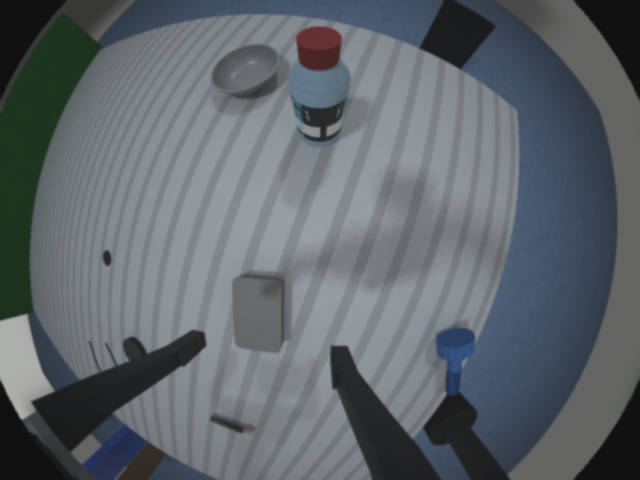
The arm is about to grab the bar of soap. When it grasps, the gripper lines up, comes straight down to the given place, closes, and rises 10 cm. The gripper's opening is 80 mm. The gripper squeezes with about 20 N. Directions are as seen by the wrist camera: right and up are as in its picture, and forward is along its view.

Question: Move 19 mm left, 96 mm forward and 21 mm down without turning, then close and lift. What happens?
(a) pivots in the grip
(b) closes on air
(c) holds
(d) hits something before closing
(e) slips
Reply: c

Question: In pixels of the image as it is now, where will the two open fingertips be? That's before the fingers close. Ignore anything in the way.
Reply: (234, 318) and (307, 324)

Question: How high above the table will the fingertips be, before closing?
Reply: 7 mm

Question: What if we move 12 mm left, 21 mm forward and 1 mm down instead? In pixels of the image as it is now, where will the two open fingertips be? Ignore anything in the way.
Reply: (205, 326) and (311, 338)

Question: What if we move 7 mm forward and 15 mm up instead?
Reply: (207, 314) and (330, 326)
